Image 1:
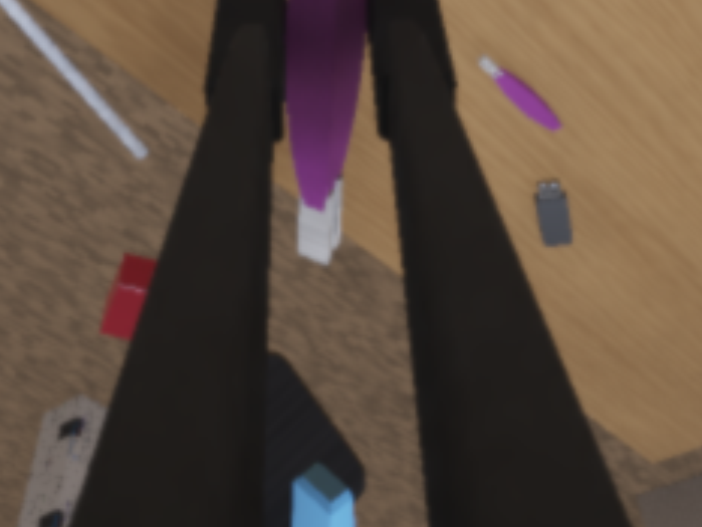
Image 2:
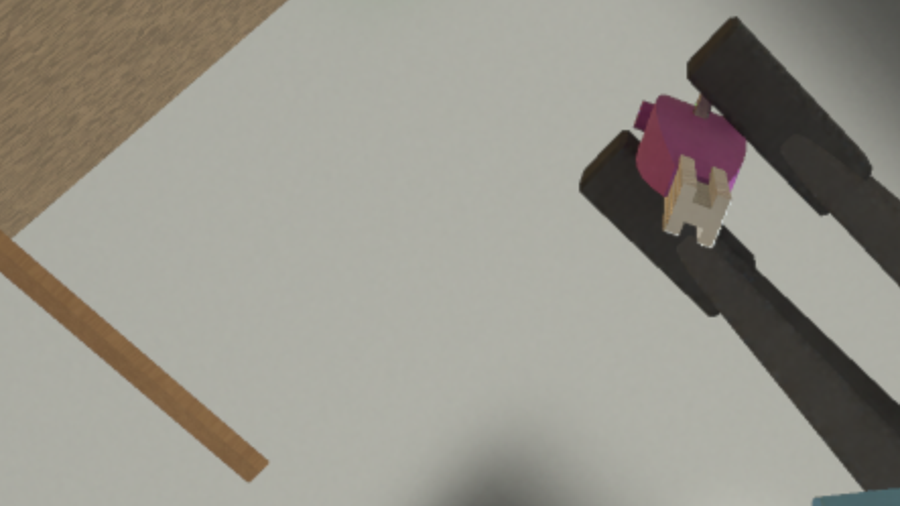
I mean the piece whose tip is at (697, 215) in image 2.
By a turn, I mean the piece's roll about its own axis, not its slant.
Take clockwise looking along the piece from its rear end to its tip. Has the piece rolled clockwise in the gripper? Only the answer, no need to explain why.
Yes

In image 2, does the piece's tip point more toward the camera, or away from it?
Toward
